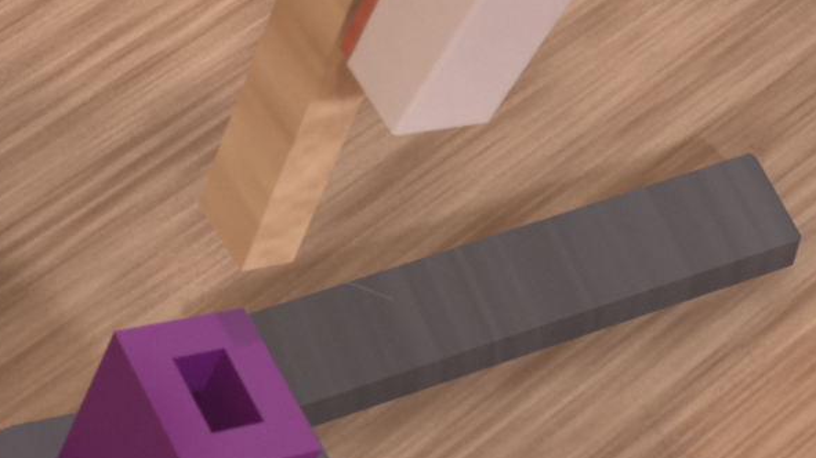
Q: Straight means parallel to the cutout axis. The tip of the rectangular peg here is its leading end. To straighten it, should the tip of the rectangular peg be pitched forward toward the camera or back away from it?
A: The tip should be pitched back away from the camera.

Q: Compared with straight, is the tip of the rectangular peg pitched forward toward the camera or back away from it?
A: The tip is pitched forward toward the camera.

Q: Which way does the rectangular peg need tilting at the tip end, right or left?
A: Left

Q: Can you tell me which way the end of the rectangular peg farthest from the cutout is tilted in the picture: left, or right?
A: Left

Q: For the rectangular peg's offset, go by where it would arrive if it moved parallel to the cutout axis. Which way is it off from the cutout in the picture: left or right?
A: Left

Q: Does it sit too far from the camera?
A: Yes.

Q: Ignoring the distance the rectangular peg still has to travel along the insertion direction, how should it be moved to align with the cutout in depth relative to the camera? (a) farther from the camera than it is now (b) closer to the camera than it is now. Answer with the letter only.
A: b
